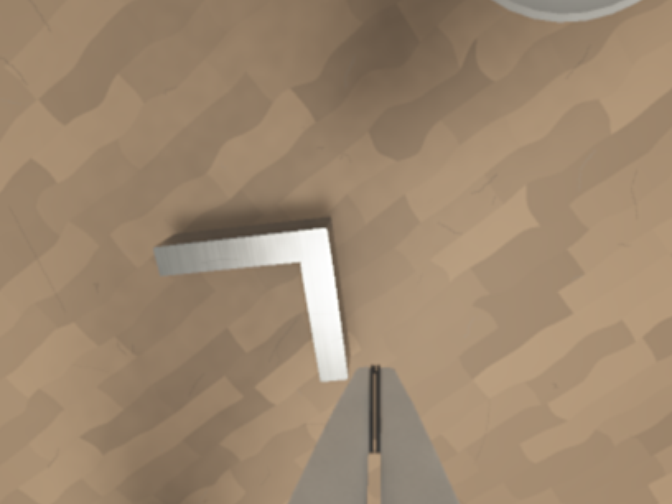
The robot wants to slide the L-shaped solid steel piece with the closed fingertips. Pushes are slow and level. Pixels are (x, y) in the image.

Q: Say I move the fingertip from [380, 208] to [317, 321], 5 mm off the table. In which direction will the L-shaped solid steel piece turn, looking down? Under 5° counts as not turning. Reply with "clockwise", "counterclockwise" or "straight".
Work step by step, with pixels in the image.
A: In the image, it goes mostly down.
The center of mass is at [284, 275]. Projected to the push's height, it's at [287, 269].
The push's line passes right of the center of mass.
Pushing down, right of the center of mass, turns it clockwise.
Answer: clockwise
